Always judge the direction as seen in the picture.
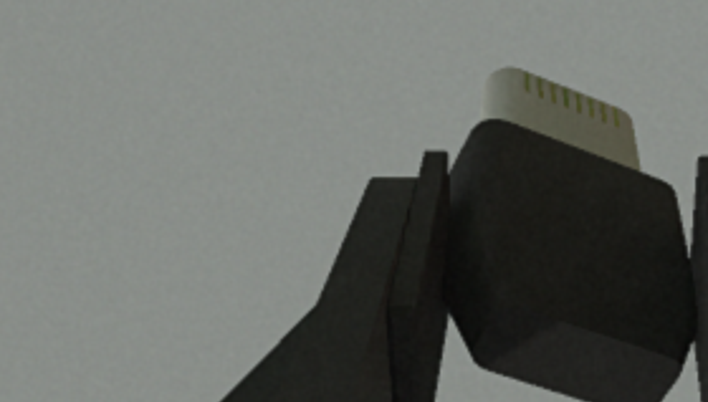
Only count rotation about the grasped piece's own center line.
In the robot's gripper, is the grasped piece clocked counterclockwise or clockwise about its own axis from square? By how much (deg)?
Clockwise, 26°
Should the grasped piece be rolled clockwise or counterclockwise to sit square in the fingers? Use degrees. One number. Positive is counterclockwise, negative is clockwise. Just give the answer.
26
